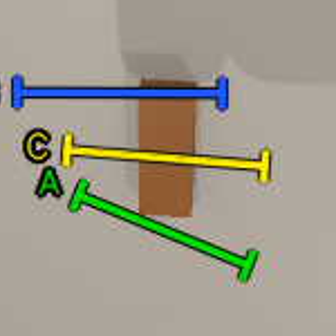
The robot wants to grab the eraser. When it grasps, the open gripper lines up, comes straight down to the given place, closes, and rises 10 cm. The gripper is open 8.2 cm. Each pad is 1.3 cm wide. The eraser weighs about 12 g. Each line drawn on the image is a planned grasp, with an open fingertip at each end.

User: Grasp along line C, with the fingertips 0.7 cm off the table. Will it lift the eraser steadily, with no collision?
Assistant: Yes
